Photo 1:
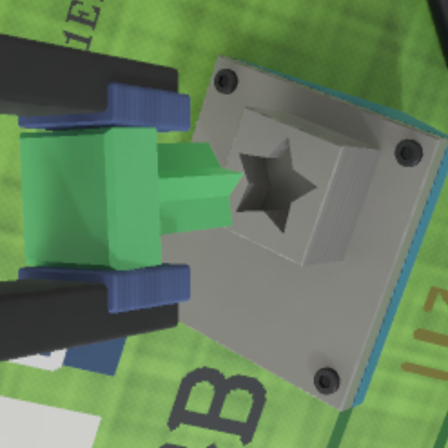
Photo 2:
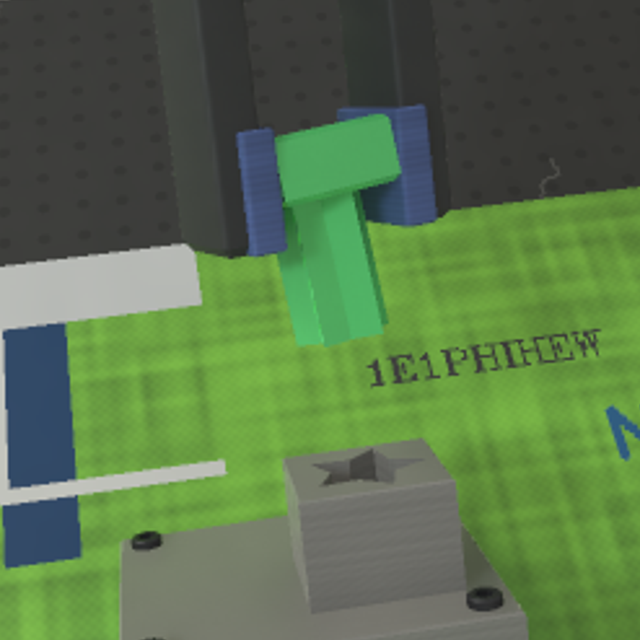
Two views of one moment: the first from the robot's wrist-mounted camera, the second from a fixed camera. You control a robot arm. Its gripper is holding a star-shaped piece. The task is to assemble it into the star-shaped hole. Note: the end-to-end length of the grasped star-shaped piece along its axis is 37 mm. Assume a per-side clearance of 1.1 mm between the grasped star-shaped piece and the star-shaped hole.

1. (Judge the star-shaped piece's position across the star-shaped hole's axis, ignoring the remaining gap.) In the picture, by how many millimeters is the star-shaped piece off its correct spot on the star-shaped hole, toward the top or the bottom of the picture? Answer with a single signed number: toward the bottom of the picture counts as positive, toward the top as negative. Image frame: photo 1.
+1.0 mm
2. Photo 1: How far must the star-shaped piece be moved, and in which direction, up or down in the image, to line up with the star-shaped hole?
1.0 mm up
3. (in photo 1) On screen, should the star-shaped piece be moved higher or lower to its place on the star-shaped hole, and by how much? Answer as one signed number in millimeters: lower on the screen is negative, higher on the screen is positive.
+1.0 mm
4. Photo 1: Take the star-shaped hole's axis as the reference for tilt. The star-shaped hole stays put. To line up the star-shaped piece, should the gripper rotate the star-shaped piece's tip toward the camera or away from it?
Rotate the tip 7° away from the camera.
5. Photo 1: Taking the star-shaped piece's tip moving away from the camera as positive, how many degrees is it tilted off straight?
-7°
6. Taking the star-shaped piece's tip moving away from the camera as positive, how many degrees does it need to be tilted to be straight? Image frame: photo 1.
7°
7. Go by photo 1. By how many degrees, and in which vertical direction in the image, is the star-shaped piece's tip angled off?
4° up
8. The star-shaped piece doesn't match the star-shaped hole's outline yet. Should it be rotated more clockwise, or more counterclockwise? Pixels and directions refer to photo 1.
It should be rotated more clockwise.
